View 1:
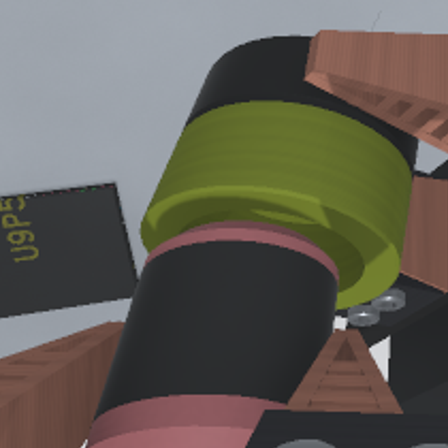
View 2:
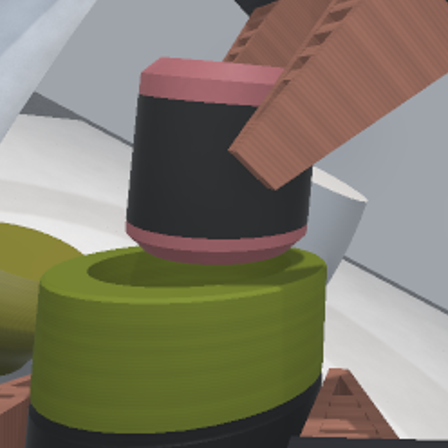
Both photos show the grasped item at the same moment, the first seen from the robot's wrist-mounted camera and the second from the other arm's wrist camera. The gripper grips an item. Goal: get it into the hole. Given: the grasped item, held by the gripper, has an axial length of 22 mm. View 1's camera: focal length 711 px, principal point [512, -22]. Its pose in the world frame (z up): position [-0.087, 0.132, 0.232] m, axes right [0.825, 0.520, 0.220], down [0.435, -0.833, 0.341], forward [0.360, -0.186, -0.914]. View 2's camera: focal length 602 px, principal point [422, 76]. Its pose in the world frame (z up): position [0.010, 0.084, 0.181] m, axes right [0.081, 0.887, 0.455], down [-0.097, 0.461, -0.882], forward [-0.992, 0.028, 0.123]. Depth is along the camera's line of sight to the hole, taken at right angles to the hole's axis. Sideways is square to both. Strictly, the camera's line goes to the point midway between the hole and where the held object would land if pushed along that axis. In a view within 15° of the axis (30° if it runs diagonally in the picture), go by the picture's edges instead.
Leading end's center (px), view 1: [247, 259]
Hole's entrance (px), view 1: [272, 258]
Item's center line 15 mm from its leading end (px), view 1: [217, 400]
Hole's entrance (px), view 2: [194, 263]
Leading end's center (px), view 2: [218, 243]
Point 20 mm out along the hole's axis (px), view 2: [205, 95]
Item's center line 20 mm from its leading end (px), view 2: [233, 83]
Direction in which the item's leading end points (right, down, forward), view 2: [-0.09, 1.00, -0.02]
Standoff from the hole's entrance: 2 mm
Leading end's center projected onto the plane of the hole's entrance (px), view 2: [217, 258]
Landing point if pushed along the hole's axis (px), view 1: [252, 244]

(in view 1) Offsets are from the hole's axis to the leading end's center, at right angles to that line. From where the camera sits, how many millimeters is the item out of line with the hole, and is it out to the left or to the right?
3 mm, to the left

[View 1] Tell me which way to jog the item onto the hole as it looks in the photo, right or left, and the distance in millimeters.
Right, 3 millimeters

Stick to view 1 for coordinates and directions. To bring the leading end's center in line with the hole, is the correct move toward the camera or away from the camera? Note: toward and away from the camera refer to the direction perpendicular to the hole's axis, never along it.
Away

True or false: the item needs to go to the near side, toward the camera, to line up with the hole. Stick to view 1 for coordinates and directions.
False

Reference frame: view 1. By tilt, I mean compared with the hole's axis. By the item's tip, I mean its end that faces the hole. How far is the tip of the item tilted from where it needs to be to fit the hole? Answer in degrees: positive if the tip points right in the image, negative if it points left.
-5°

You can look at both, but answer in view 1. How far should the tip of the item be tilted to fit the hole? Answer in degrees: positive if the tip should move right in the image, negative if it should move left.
+5°

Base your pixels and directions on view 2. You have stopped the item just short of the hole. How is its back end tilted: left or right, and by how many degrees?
Right, 2°
